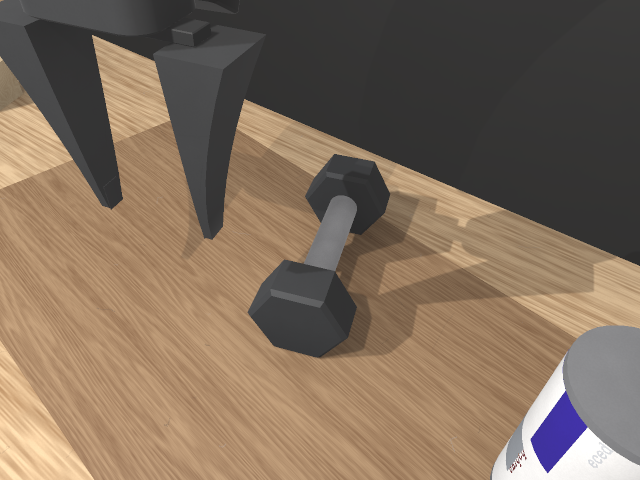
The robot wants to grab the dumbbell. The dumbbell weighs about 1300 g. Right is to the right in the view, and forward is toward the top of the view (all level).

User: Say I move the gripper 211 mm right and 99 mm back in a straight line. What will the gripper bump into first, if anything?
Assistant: The can
